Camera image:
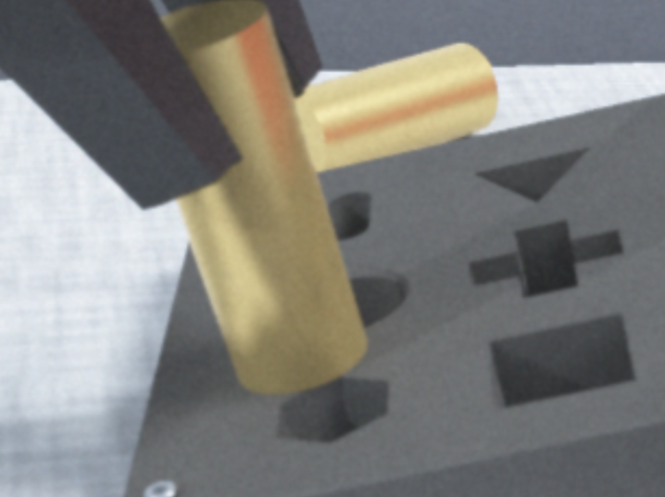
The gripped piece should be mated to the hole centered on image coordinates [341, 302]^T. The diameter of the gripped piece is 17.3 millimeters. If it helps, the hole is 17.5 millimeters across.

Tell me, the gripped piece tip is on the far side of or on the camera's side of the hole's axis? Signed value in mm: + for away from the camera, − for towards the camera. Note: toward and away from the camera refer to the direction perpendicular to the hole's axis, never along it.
-13

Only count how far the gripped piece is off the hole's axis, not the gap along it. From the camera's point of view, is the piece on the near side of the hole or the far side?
The near side.

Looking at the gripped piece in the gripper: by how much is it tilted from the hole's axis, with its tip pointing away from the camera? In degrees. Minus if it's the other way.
0

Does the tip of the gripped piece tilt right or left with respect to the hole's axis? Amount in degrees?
0 degrees

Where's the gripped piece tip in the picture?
x=302, y=358

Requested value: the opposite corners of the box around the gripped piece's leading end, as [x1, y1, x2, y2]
[238, 324, 366, 394]

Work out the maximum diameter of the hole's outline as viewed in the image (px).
129

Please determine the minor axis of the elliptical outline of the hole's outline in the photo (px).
55

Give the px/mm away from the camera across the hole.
3.2

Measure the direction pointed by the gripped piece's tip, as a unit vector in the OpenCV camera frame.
[0.21, 0.79, 0.58]

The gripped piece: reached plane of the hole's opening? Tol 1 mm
yes

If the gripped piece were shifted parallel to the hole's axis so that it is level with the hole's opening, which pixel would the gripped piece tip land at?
x=303, y=359
